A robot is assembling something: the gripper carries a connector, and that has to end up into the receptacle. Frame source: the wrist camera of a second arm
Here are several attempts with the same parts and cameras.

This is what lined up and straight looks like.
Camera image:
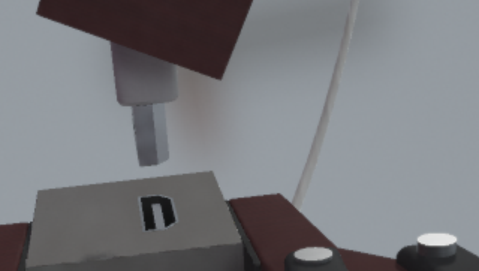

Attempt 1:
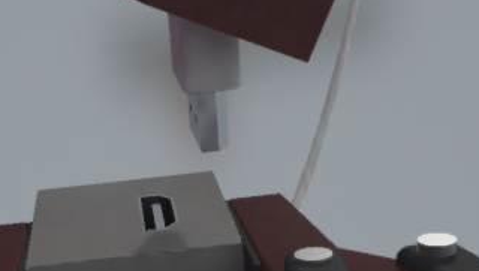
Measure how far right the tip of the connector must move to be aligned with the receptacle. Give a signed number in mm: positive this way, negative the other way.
-9
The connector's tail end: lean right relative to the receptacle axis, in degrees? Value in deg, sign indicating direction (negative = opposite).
0
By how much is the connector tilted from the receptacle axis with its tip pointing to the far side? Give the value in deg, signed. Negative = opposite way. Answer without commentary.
0
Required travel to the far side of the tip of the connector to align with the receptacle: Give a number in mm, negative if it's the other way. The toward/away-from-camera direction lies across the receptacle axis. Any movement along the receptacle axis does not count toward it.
-5
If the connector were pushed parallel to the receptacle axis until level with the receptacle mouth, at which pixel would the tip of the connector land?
(213, 194)

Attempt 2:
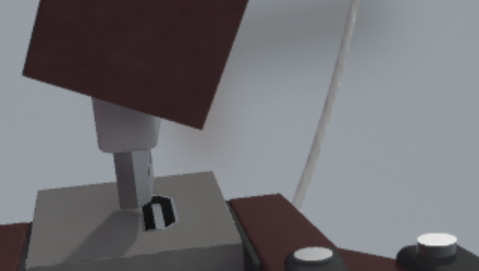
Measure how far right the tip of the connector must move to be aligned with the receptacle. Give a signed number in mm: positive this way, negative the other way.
3
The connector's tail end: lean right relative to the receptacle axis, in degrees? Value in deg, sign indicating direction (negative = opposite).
0
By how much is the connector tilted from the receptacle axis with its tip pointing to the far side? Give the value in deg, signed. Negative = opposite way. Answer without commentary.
0
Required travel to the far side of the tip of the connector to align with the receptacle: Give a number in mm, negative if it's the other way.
-1
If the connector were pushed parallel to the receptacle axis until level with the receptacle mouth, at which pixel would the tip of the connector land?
(140, 210)

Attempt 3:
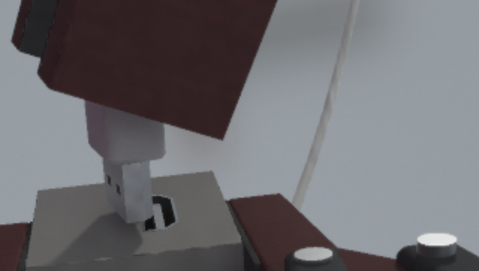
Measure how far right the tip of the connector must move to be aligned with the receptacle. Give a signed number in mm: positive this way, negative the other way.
4
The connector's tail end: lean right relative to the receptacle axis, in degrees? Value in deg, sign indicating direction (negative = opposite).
2
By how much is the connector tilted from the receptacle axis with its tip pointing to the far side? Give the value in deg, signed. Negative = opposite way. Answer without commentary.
-5
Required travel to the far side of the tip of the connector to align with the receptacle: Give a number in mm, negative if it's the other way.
3
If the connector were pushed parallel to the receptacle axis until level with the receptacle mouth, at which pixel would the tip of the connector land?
(131, 220)

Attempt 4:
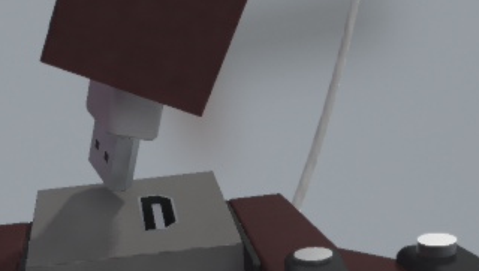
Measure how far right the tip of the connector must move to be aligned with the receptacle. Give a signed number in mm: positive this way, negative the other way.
7
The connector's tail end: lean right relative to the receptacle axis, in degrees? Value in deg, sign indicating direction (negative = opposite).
17
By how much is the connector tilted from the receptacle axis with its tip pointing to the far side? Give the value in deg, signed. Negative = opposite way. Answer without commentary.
0
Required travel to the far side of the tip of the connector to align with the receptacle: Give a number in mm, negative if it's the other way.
-13
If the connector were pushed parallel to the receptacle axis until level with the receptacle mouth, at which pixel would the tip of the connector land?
(112, 188)

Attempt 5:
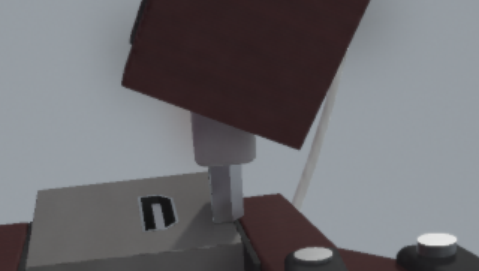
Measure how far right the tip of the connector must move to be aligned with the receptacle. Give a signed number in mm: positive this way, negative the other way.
-11
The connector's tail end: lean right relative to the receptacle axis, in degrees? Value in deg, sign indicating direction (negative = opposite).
0
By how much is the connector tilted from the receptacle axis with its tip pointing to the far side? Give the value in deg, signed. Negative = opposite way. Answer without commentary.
0
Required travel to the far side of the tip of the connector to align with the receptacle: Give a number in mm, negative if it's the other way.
2
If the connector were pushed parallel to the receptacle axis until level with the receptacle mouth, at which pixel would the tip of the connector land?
(226, 211)

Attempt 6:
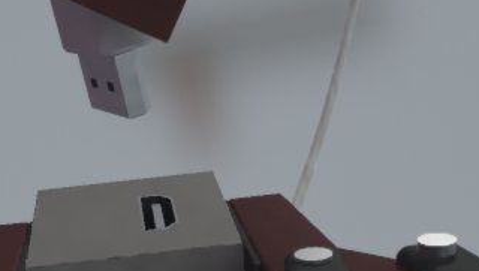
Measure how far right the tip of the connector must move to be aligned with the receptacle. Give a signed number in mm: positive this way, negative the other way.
3
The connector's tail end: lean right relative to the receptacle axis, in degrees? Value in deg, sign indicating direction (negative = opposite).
-7
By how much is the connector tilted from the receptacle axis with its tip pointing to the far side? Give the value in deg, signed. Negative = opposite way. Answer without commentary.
-2
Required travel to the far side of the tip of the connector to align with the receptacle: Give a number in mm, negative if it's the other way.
0
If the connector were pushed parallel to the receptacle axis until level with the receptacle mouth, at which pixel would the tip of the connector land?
(135, 214)

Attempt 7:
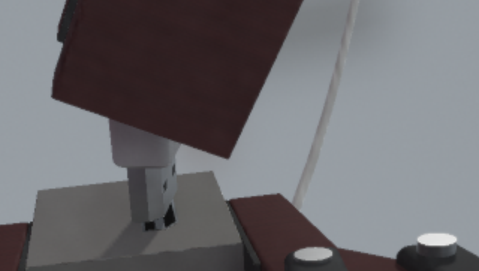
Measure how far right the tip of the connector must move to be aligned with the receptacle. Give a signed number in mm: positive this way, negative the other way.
0
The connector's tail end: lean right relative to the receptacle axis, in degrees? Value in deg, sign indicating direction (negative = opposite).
1
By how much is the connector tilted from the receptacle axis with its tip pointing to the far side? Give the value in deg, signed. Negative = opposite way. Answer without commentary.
4
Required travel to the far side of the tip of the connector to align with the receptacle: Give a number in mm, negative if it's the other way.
0
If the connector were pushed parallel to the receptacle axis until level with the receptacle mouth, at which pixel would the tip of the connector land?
(157, 211)
